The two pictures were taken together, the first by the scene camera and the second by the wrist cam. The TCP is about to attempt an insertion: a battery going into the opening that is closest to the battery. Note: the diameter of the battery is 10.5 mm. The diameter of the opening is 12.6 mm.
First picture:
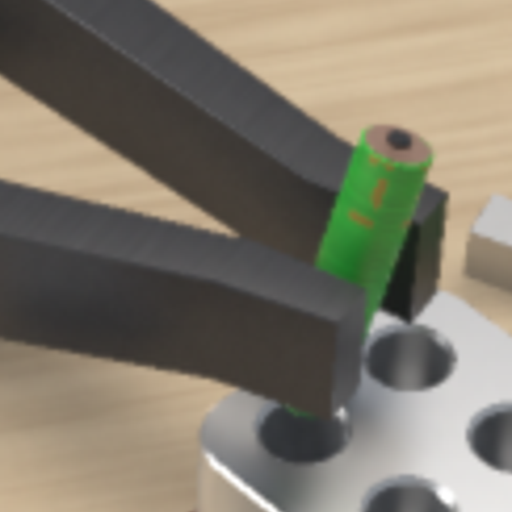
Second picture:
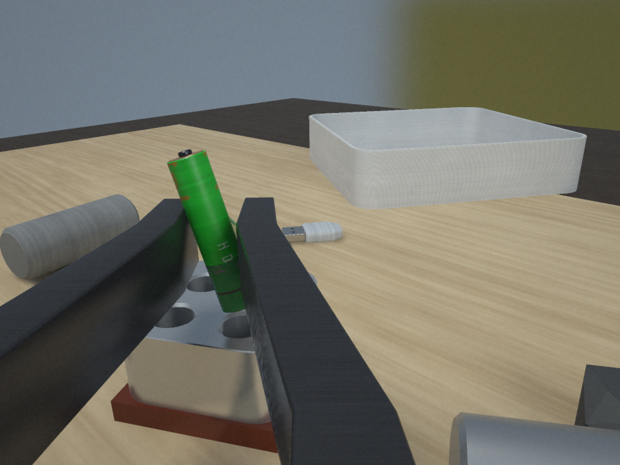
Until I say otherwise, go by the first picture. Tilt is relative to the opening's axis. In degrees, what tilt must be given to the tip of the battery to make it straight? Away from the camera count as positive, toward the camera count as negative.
+11.8°

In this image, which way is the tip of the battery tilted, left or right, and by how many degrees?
Left, 11.9 degrees

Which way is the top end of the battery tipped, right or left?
It's tipped right.
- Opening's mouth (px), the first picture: (303, 428)
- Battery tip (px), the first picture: (306, 398)
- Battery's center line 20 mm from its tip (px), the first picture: (346, 287)
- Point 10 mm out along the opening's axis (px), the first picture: (307, 381)
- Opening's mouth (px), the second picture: (241, 324)
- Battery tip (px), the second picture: (240, 304)
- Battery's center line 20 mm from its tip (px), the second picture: (216, 240)
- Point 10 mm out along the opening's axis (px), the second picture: (239, 293)
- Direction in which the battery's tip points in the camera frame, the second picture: [0.29, 0.92, 0.26]
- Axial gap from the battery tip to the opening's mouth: 6.5 mm
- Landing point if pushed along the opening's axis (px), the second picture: (241, 324)
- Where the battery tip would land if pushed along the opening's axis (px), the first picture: (303, 428)

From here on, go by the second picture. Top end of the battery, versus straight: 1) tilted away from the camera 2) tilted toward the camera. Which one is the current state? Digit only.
1
